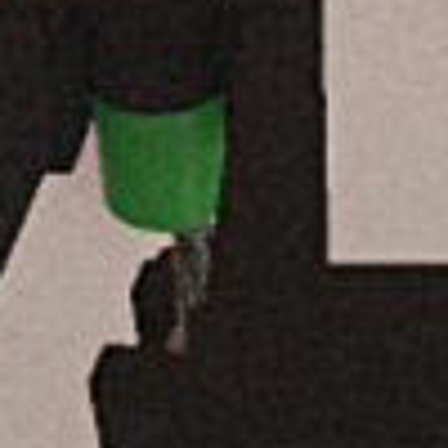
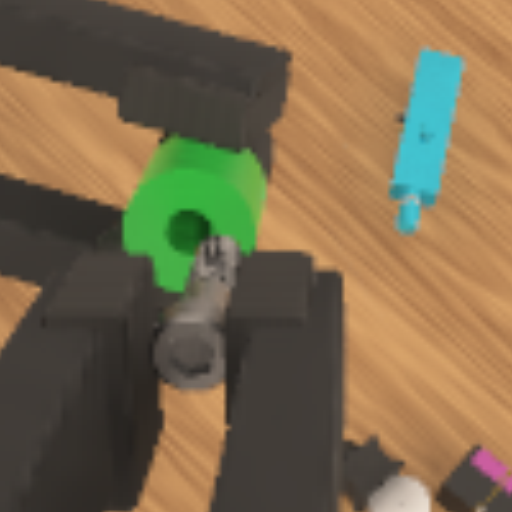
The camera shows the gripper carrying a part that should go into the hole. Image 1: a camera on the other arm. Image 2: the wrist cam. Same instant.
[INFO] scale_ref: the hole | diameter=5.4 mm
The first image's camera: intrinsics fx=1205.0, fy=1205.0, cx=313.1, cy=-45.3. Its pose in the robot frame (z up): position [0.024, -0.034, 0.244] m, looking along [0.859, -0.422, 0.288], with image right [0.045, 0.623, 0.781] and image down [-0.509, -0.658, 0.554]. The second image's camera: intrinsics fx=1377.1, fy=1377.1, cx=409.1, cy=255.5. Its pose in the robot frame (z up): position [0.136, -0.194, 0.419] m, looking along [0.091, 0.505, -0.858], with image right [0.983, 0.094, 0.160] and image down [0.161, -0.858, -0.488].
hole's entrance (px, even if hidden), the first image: (169, 184)
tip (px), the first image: (191, 217)
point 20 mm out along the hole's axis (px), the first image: (179, 313)
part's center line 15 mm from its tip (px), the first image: (197, 308)
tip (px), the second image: (220, 254)
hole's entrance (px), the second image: (189, 232)
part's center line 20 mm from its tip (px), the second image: (197, 334)
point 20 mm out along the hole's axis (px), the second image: (164, 304)
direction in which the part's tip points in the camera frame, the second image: [-0.03, -0.37, 0.93]
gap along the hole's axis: 8.6 mm
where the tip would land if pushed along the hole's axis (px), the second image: (227, 226)
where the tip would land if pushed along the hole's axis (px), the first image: (187, 160)
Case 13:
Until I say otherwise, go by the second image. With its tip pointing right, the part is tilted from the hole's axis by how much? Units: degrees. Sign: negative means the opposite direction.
0
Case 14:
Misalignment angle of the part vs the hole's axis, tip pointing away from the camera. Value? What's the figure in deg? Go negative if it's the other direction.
0
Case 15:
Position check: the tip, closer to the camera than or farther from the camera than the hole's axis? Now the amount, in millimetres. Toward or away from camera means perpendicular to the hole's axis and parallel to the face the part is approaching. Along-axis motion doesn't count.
closer, 2.0 mm
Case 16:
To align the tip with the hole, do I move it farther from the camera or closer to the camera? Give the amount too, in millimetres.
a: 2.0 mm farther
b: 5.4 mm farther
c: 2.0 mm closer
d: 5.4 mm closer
a
